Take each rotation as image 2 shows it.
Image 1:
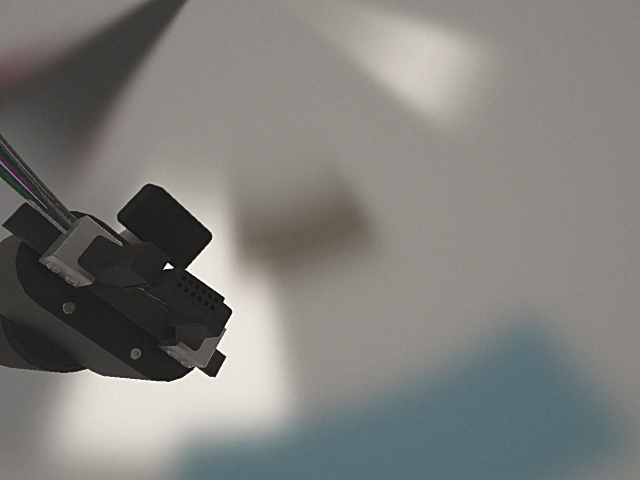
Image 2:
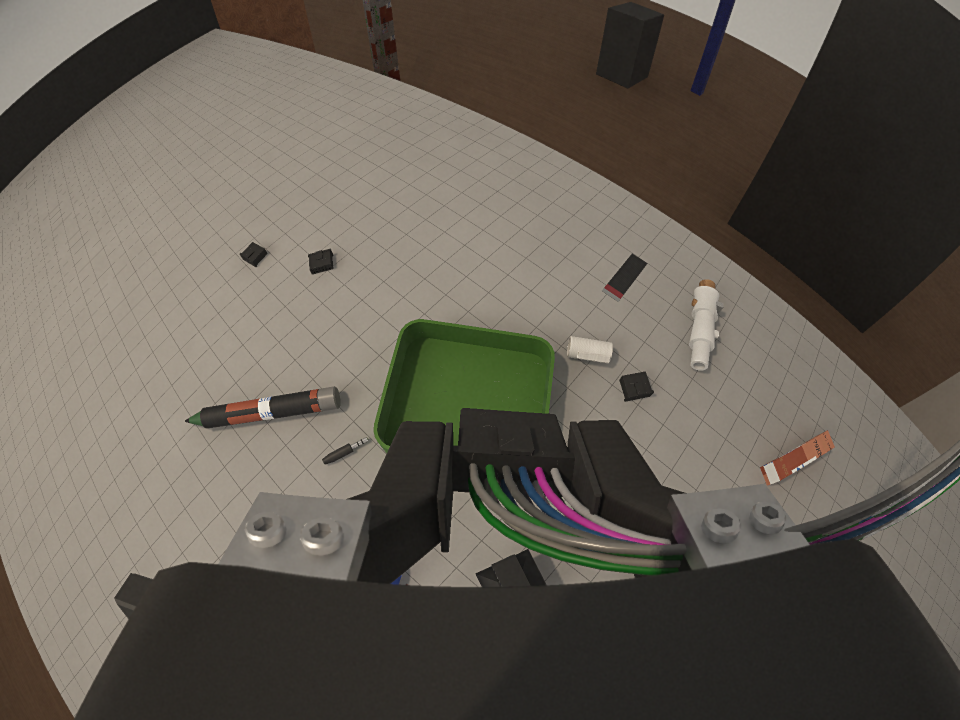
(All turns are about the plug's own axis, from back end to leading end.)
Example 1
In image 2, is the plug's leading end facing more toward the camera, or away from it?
Away
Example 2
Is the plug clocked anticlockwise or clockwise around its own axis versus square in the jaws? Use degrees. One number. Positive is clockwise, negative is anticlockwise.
5
